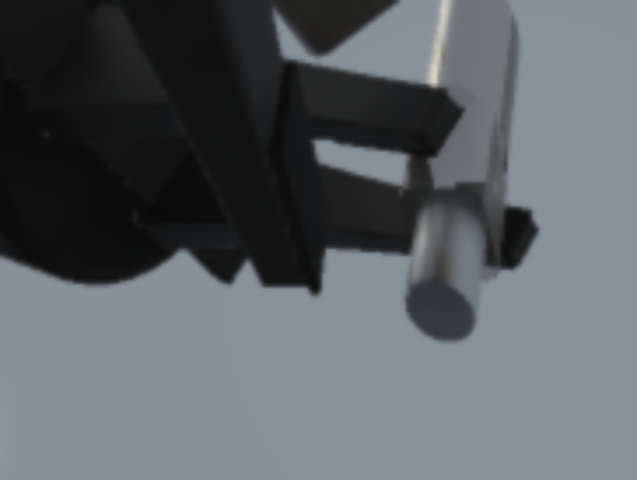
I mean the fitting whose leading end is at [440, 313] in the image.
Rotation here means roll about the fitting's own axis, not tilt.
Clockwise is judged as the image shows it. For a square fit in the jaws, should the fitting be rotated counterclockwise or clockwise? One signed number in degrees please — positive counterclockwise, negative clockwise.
18
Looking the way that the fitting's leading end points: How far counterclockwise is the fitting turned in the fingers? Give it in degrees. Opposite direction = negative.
18
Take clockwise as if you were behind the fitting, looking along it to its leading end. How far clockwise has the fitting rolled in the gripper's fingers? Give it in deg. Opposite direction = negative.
-18
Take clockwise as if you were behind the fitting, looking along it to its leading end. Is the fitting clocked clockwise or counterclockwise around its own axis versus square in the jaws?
Counterclockwise
